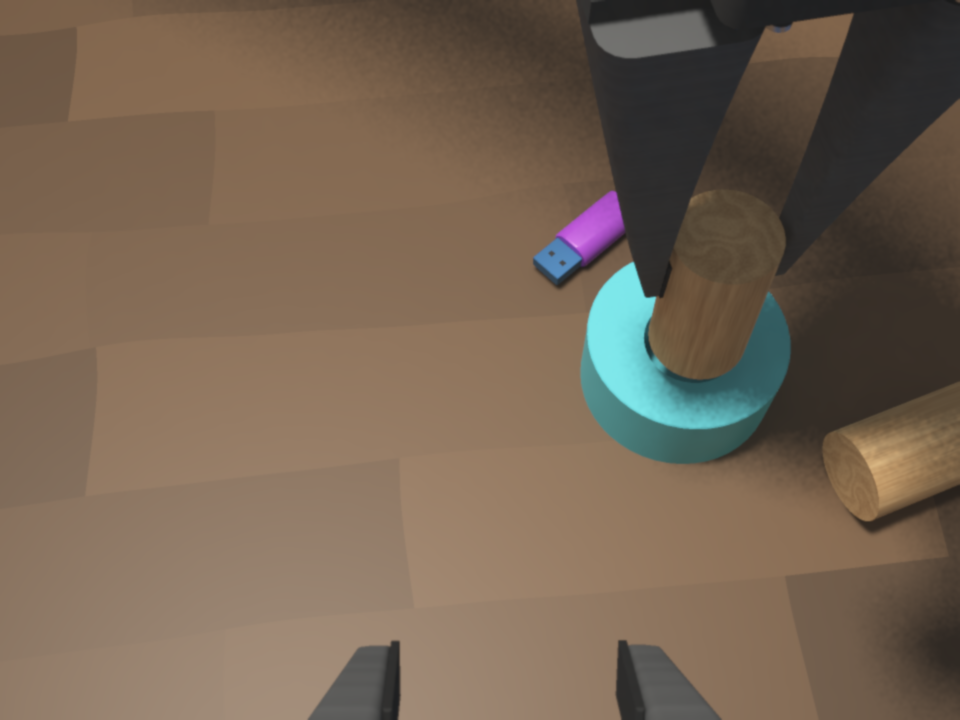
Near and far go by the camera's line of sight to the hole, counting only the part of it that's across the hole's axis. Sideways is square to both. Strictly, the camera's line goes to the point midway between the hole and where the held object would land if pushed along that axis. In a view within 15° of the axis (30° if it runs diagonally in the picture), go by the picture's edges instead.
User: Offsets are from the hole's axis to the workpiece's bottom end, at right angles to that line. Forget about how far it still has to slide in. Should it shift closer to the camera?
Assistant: No
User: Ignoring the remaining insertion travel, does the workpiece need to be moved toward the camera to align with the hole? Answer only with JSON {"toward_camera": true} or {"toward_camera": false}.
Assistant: {"toward_camera": false}
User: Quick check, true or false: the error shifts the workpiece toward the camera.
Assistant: True
